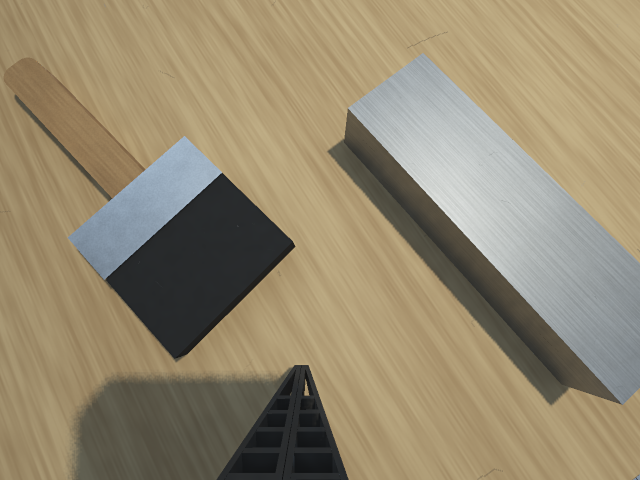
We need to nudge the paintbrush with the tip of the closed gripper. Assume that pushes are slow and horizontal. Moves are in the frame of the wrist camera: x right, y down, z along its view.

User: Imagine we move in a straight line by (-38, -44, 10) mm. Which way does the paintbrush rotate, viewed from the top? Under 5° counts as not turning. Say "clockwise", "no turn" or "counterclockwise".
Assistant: no turn
